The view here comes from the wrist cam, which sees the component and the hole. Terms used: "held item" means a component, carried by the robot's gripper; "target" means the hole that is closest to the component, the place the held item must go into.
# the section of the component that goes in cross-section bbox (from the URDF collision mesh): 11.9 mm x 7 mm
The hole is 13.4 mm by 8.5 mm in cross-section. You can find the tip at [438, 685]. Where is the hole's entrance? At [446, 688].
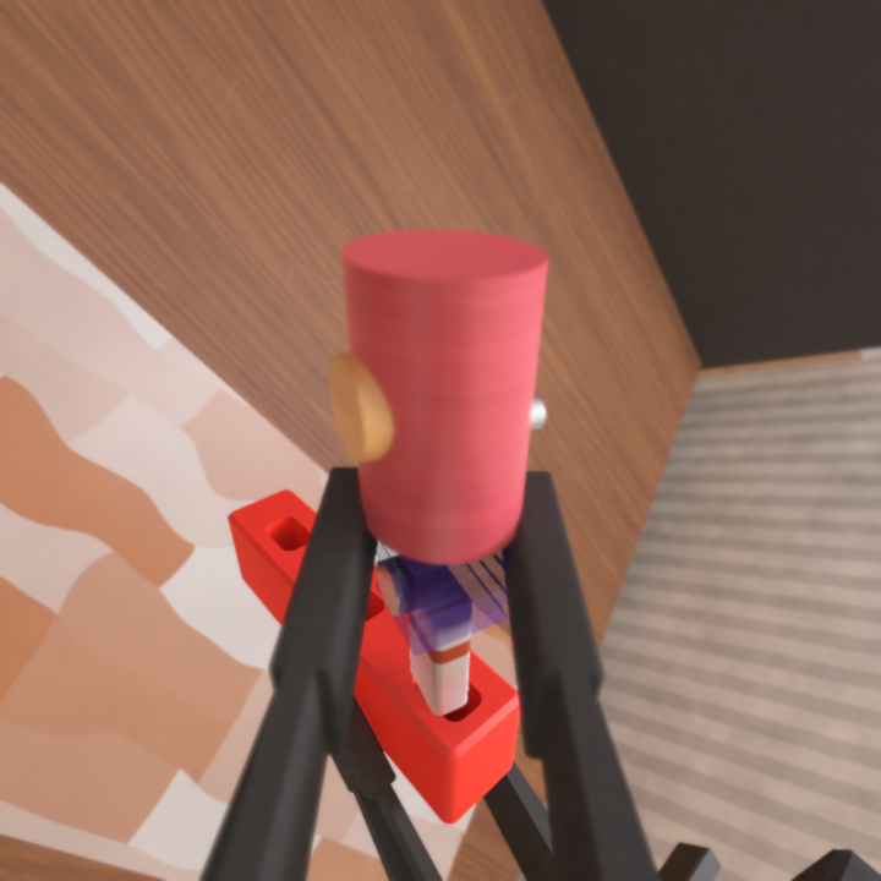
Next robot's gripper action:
Roll the component 15.1° counterclockwise, as seen from its tail end. Shift the component 1.5 mm right and 1.9 mm farther from the camera. Then slide it straight in.

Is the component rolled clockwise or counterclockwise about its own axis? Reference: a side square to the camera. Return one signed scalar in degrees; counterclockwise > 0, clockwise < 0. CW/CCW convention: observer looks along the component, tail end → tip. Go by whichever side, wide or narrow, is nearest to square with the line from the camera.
26.9

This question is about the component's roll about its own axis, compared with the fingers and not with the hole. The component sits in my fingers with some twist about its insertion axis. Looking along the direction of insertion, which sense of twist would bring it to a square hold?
Clockwise

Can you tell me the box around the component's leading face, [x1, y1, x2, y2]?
[409, 655, 468, 718]

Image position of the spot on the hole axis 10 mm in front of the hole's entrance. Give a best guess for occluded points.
[447, 653]

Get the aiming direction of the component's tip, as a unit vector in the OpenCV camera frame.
[-0.01, 0.85, 0.52]

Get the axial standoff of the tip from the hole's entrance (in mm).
3.5

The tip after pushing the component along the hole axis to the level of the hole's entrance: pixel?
[438, 697]

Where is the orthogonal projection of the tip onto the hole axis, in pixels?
[446, 676]

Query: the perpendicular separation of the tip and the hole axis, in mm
2.5
